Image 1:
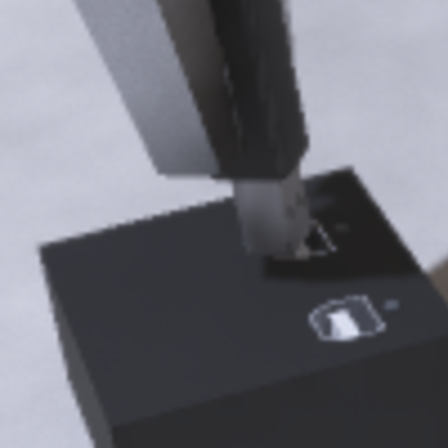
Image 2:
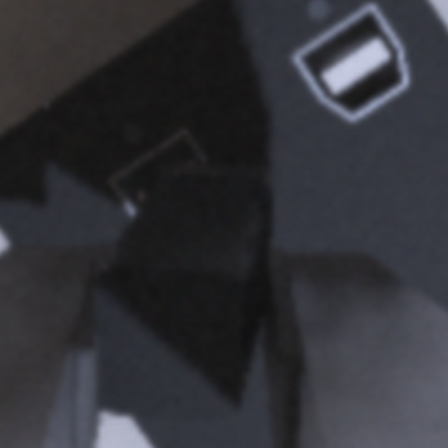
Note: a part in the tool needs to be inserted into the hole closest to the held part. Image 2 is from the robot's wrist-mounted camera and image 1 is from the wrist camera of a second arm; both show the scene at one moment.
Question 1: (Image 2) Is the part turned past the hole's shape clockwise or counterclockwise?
clockwise
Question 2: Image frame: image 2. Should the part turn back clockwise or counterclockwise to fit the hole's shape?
counterclockwise
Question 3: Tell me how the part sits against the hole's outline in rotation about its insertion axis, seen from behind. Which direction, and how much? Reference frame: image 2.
Clockwise, 36 degrees
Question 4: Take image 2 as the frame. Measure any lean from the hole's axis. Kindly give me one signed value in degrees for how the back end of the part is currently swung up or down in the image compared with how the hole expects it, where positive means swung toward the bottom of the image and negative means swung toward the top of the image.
+6°
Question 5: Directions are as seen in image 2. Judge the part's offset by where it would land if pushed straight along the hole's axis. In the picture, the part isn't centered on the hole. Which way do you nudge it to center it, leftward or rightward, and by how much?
Leftward, 5.3 mm
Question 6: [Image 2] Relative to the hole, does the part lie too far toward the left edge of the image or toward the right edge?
It lies too far toward the right edge.
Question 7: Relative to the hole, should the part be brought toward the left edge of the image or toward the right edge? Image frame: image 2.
It should be brought toward the left edge.
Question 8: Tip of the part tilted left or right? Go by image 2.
Right
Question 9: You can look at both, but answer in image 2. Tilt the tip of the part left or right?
Left
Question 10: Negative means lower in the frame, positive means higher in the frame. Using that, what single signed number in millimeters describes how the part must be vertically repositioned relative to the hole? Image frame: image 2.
+0.7 mm
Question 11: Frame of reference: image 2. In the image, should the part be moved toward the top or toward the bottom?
Top
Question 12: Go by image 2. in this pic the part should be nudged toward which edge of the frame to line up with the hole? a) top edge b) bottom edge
a
